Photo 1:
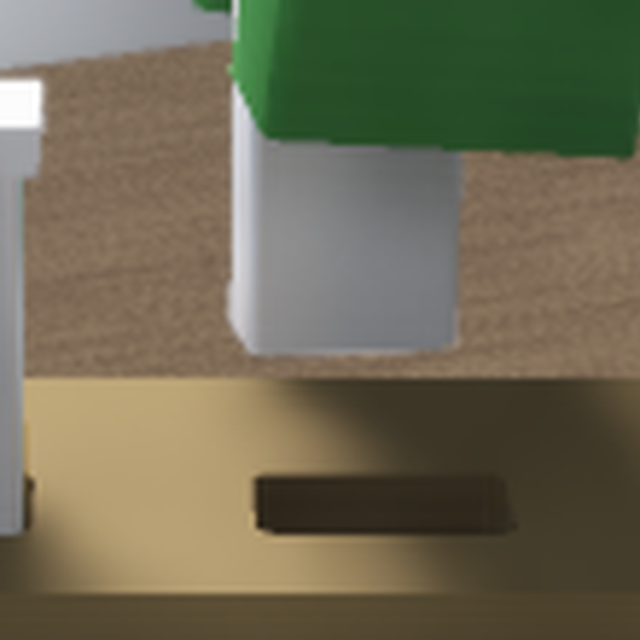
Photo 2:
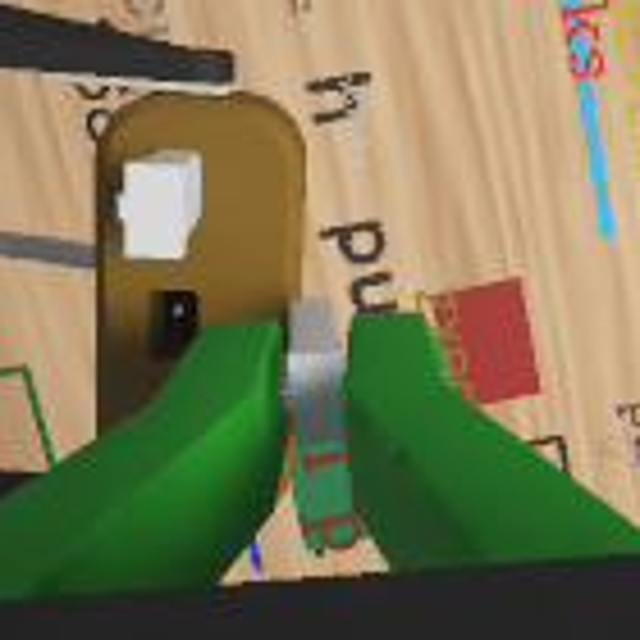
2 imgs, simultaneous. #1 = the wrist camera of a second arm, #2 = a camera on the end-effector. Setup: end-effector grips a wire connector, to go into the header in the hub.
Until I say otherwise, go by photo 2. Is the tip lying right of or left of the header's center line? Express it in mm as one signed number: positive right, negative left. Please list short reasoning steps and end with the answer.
Tip at (313, 329), header at (173, 326)
Gap along the axis ≈ 0.3 mm
Pushed straight in, it lands at (313, 329)
Its miss has a component of 134.8 px right
Scale that way ≈ 7.88 px/mm
Offset = 134.8 / 7.88 = 17.1 mm
Final answer: 17.1
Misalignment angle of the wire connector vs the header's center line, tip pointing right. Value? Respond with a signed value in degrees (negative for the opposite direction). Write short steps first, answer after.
Tip at (313, 329)
20 mm back along its center line: (318, 381)
If it were straight, that would be at (308, 380)
The difference has a component of 9.7 px right
At about 8.85 px/mm, that's 9.7 / 8.85 = 1.1 mm
Its rear end leans asin(1.1 / 20) = 3° that way, so its tip points left
Final answer: -3
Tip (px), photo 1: (342, 339)
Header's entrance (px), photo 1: (382, 503)
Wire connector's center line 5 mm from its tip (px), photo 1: (344, 226)
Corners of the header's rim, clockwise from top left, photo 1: (251, 472), (502, 472), (519, 535), (256, 535)
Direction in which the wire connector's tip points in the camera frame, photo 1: [0.00, 0.97, 0.24]
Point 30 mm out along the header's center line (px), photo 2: (131, 408)
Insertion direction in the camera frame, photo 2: [-0.13, -0.29, 0.95]
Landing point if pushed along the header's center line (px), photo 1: (342, 346)
